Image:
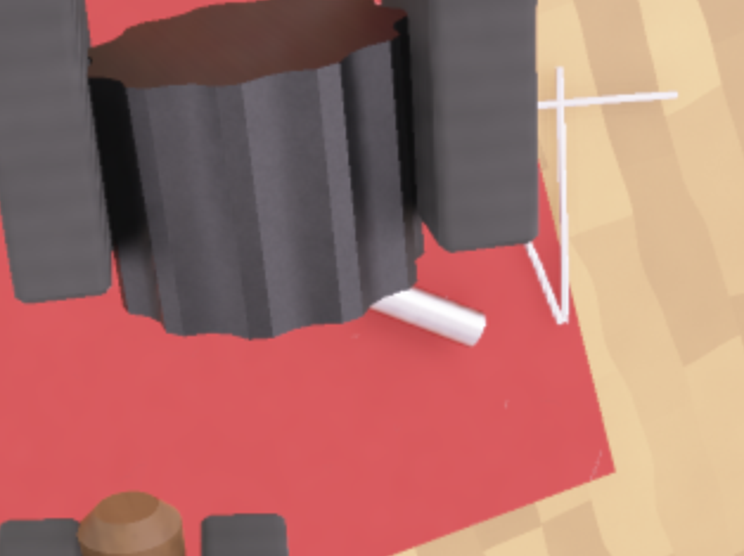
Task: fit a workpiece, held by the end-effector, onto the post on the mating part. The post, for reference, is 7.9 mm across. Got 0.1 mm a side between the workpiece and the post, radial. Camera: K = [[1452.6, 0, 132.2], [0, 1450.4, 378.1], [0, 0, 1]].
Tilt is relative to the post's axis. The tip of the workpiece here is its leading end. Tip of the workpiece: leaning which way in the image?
Right
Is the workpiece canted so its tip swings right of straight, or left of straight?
Right
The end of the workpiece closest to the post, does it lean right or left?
It leans right.
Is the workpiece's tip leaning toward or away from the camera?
It's leaning away from the camera.
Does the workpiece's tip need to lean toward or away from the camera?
It needs to lean toward the camera.
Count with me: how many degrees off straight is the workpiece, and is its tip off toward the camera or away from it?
2 degrees, away from the camera.
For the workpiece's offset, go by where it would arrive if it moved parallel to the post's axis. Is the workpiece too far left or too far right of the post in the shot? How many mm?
Right, 12.3 mm
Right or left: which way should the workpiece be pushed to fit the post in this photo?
It should be pushed to the left.
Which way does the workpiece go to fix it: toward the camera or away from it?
Toward the camera, 2.0 mm.
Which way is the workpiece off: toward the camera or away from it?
Away from the camera, 2.0 mm.
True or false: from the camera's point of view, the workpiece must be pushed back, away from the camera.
False
